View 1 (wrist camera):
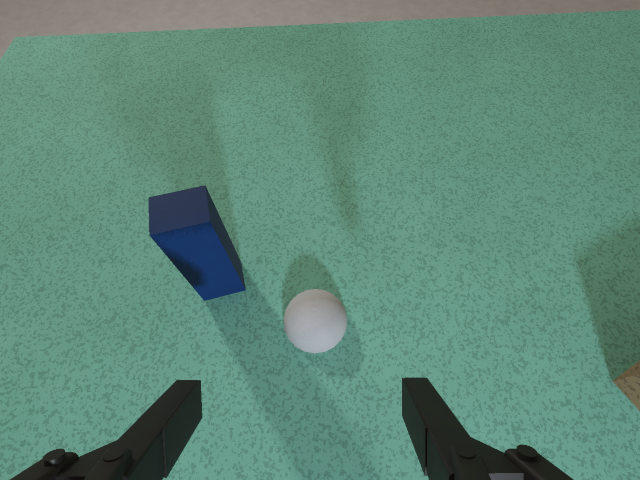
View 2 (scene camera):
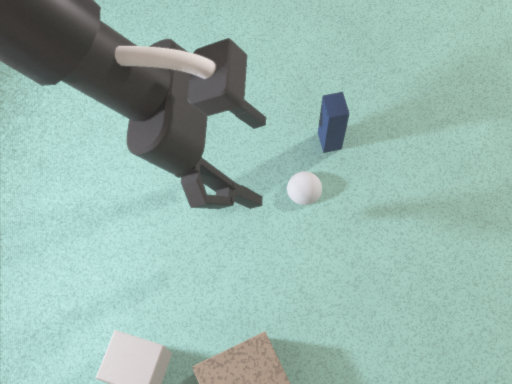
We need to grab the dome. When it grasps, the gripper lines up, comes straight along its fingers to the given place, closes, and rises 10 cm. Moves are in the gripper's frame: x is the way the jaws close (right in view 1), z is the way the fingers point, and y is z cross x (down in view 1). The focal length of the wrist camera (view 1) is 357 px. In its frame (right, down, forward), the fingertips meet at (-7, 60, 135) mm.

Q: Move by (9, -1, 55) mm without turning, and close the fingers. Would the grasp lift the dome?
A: No.

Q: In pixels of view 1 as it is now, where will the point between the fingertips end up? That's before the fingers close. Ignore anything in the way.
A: (324, 342)

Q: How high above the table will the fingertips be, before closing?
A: 10 mm
